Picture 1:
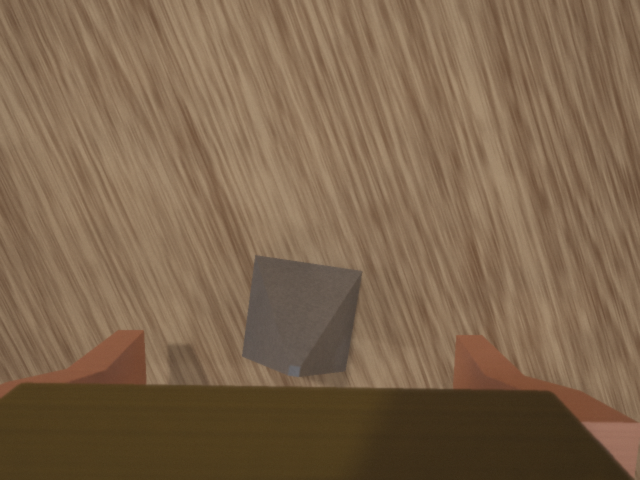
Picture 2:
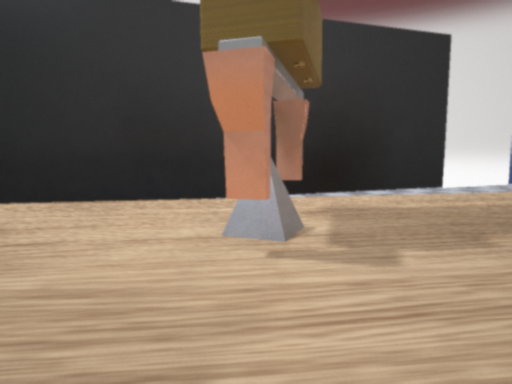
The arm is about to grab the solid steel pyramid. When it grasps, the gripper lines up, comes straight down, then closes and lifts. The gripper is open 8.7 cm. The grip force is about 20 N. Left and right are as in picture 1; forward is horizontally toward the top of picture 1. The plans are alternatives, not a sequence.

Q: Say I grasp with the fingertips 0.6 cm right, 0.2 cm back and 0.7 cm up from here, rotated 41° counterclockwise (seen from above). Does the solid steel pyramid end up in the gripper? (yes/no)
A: no

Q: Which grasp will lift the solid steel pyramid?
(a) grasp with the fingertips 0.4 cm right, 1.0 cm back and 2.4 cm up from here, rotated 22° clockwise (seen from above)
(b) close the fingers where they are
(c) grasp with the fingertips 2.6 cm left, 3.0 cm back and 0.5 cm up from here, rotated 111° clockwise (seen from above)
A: (b)

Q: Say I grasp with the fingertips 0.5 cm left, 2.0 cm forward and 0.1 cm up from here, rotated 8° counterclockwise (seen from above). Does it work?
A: No.

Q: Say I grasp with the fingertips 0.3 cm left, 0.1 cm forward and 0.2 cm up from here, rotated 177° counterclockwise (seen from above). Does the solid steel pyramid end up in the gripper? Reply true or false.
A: true

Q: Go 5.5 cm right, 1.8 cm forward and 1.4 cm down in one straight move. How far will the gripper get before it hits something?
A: About 3.4 cm

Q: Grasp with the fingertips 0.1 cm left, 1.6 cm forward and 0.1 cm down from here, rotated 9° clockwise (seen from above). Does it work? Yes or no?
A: Yes

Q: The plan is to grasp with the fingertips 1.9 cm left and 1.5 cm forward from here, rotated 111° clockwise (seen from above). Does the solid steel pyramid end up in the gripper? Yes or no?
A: No

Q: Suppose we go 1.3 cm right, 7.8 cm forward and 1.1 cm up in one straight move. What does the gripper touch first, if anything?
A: Nothing

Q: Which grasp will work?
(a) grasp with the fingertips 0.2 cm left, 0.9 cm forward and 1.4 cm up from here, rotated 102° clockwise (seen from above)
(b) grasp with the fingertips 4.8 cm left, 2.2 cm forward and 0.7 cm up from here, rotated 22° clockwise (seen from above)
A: (a)

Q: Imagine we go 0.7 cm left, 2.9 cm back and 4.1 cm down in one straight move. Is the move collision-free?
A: No.
